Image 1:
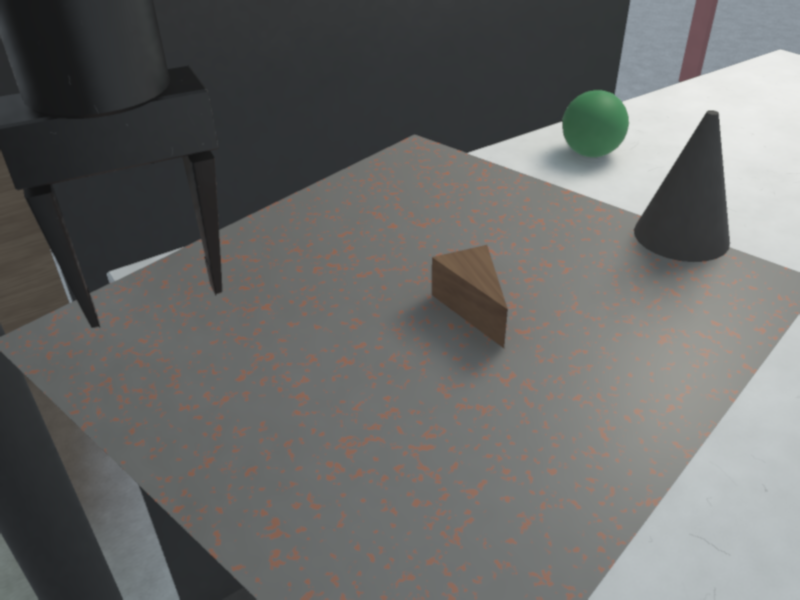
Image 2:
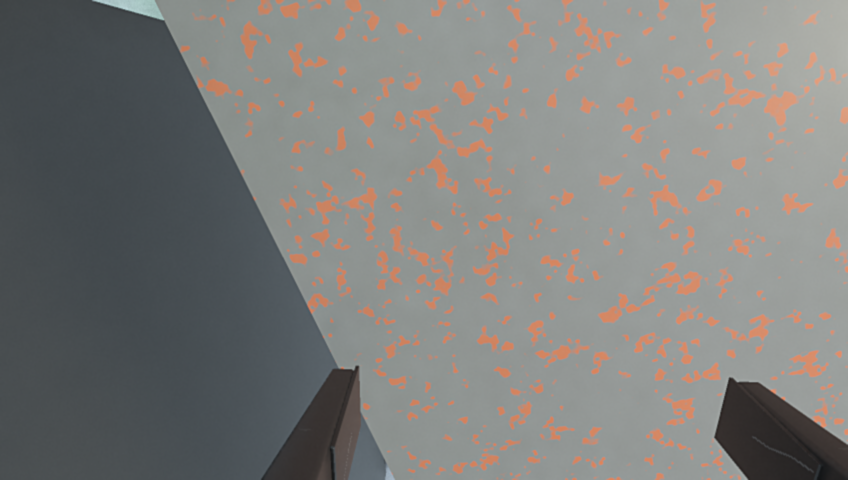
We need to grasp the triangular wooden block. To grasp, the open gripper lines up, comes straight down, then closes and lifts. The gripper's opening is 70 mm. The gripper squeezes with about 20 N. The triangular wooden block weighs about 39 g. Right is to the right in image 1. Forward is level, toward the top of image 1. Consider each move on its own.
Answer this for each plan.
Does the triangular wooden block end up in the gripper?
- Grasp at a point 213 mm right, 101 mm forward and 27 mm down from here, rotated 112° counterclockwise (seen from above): No.
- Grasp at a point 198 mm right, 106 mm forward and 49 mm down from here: Yes.
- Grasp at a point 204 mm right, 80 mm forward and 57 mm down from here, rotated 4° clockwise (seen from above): Yes.
